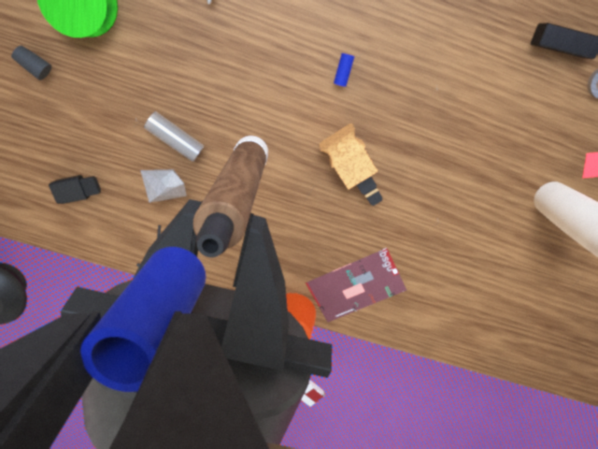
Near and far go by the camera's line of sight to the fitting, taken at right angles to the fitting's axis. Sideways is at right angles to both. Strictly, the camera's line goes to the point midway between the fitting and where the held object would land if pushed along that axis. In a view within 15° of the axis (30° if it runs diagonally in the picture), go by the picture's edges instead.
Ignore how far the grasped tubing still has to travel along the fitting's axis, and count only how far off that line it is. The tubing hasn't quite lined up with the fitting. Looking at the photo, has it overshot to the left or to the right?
It has overshot to the left.
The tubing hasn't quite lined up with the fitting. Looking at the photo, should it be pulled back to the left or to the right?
It should be pulled back to the right.
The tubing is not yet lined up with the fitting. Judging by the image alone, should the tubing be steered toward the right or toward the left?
Toward the right
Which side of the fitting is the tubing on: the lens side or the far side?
the lens side
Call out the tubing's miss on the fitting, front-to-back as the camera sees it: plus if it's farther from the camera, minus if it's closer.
-3 mm
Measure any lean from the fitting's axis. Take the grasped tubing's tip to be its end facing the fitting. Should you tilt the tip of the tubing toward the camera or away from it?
away
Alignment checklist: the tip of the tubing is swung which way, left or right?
right
